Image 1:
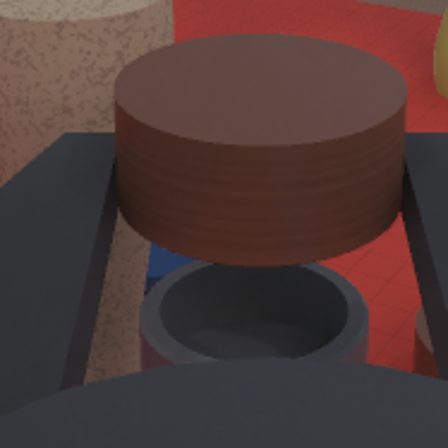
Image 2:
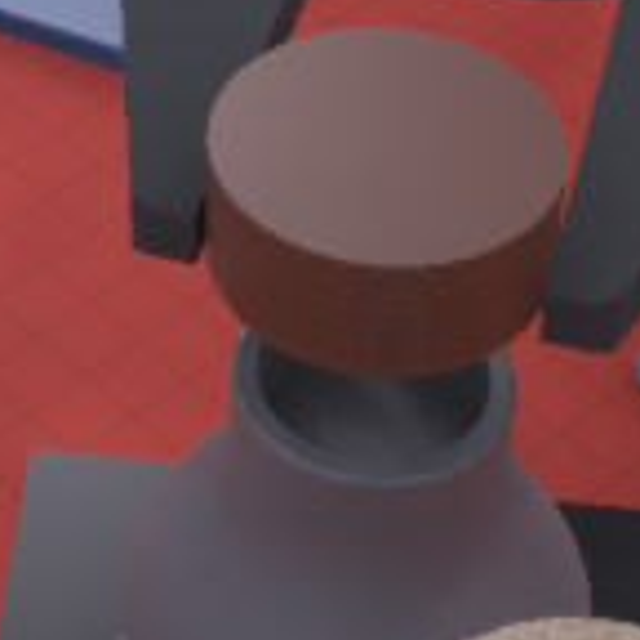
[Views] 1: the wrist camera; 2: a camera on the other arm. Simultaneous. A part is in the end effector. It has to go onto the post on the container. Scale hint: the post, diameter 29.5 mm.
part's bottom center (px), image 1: [259, 195]
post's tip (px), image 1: [254, 307]
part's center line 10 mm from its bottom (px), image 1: [259, 120]
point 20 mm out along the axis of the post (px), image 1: [254, 165]
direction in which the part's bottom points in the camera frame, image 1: [0.00, 0.93, 0.36]
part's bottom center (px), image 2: [378, 251]
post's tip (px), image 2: [373, 373]
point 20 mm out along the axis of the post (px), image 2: [385, 231]
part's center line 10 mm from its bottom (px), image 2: [384, 177]
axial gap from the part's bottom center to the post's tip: 16 mm
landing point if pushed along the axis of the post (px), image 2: [369, 367]
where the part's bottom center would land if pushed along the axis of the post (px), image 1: [258, 310]
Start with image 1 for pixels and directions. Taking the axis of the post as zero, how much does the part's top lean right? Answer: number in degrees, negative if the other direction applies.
0
